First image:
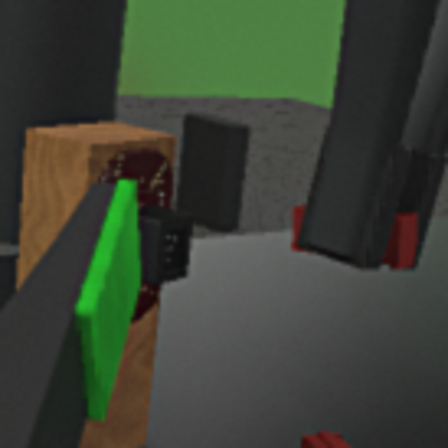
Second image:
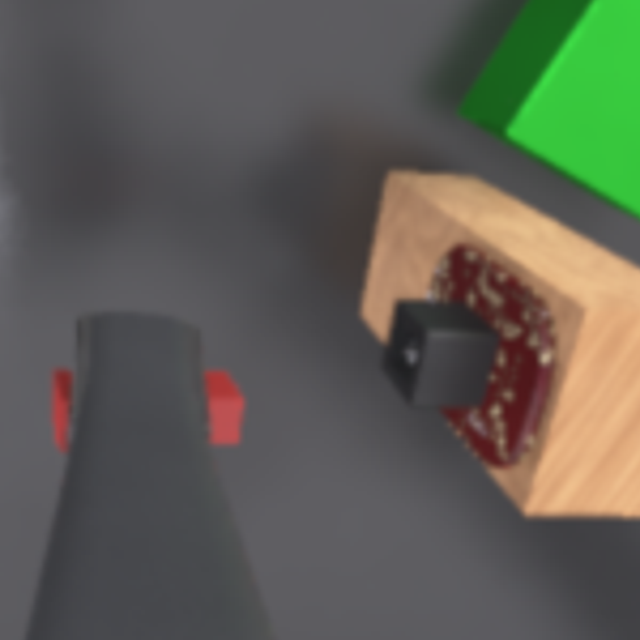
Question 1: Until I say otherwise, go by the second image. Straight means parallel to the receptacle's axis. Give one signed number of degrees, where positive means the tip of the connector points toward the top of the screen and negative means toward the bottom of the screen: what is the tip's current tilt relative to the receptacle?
2
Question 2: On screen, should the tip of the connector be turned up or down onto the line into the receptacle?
down
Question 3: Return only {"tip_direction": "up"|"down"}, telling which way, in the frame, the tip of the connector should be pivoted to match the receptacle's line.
{"tip_direction": "down"}
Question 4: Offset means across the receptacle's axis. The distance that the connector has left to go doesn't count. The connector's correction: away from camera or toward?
Away from the camera.
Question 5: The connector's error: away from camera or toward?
Toward the camera.
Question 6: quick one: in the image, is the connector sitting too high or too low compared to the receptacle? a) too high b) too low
b
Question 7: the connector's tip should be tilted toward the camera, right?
yes
